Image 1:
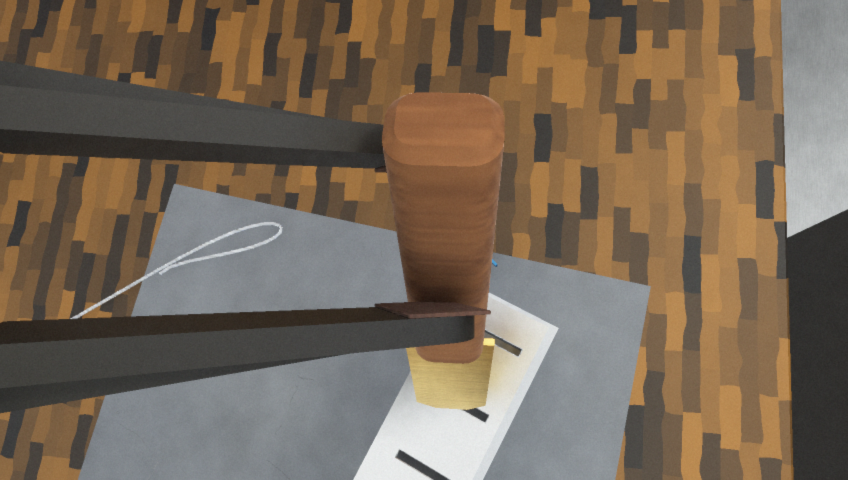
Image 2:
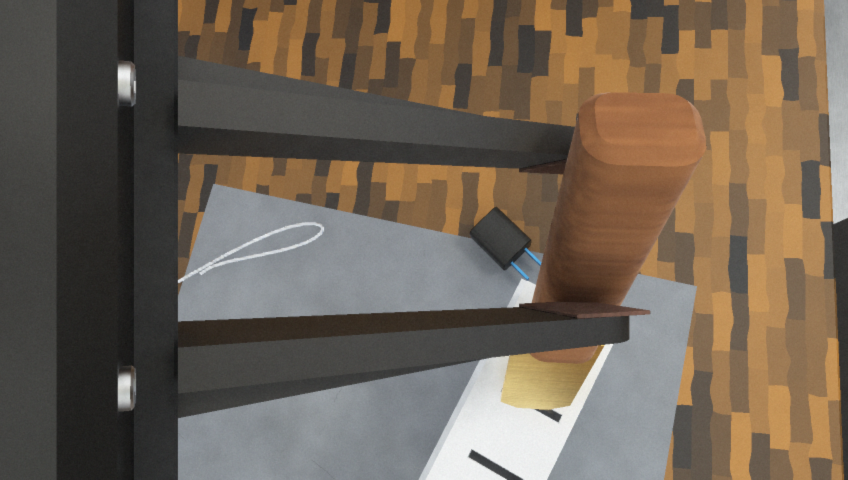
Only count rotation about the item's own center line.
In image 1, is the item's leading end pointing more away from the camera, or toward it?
Away
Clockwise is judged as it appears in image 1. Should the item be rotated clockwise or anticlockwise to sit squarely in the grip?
Anticlockwise
